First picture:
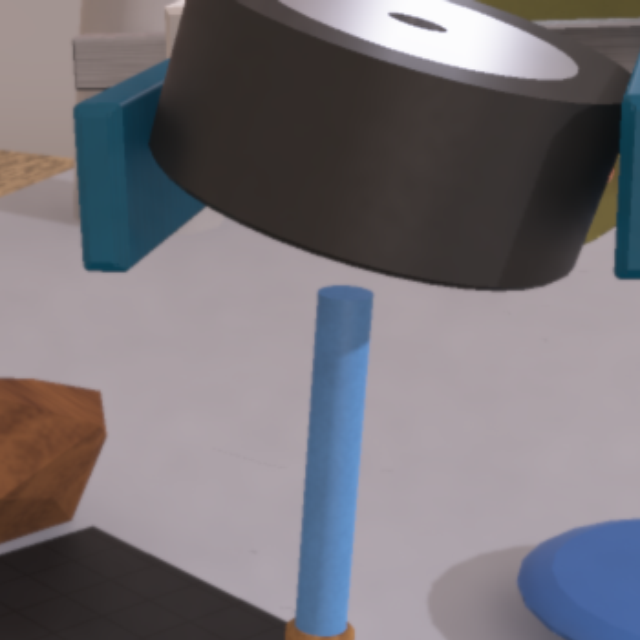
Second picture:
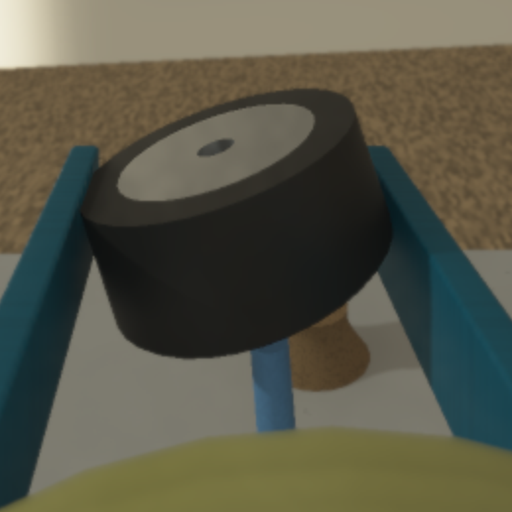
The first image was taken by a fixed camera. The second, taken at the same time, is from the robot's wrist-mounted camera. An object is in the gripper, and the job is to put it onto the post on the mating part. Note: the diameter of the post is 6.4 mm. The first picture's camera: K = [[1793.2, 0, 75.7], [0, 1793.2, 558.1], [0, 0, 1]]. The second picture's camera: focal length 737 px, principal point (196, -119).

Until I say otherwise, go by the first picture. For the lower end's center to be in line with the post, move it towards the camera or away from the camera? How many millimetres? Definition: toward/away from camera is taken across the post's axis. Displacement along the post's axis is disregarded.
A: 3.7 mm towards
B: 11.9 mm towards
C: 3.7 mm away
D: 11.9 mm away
C

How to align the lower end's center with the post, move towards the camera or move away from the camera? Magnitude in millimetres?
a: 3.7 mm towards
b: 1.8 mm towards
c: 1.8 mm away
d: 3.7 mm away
d

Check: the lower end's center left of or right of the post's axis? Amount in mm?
0.7 mm right

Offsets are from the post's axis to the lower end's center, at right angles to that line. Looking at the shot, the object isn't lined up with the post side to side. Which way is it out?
Right

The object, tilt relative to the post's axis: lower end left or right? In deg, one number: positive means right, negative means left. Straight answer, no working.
-13

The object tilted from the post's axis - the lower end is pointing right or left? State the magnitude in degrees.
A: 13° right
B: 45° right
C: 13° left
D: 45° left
C

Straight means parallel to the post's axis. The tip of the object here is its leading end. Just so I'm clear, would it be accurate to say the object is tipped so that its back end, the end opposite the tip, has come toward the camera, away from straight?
Yes

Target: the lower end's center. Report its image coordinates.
(359, 201)

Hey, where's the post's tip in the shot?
(345, 292)

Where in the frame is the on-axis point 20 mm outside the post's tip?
(358, 117)

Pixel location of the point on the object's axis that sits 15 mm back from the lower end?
(402, 69)

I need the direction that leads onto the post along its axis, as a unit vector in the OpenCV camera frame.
[-0.01, 0.91, 0.41]

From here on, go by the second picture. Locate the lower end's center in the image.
(253, 261)

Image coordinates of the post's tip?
(269, 340)

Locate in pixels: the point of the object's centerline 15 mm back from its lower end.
(225, 176)

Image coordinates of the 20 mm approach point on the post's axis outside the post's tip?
(258, 219)

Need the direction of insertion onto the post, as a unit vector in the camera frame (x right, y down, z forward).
[0.08, 1.00, 0.00]

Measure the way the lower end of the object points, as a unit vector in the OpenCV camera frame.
[0.32, 0.95, -0.02]

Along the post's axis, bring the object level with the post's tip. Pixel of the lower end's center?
(258, 328)

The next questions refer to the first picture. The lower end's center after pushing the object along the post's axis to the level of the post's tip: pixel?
(351, 301)

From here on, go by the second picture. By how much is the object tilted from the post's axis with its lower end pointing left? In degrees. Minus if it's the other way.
-14

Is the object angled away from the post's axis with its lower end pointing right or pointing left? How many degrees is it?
14° right
